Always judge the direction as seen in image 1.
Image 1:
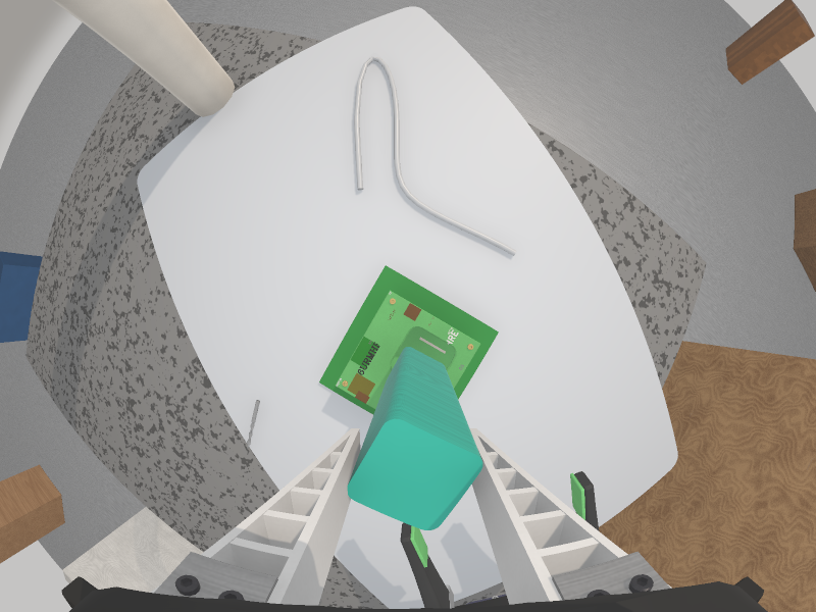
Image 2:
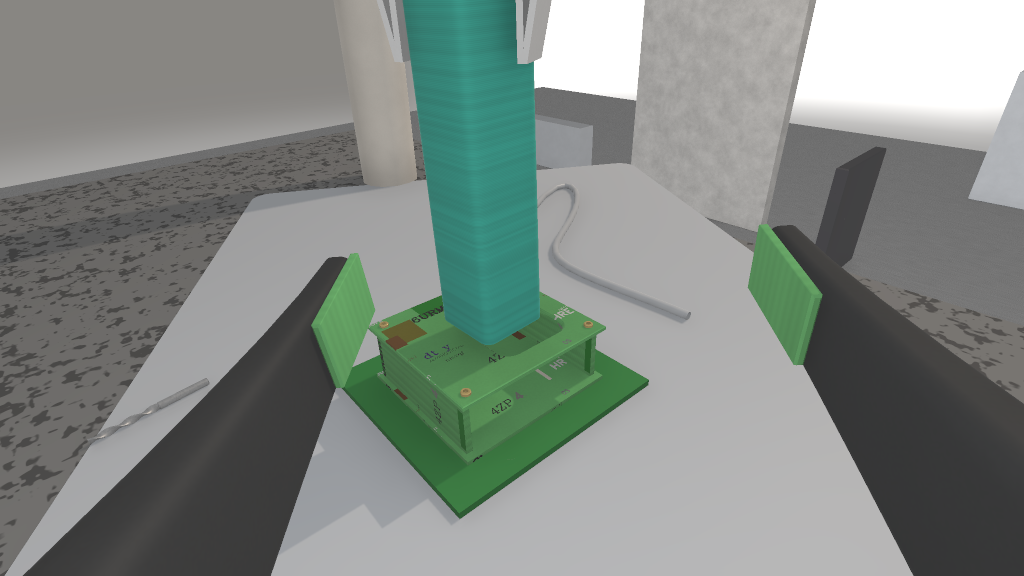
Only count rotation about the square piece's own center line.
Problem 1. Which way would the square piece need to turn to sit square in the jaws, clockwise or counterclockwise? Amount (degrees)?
28 deg counterclockwise
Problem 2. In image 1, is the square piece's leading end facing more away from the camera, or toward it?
away
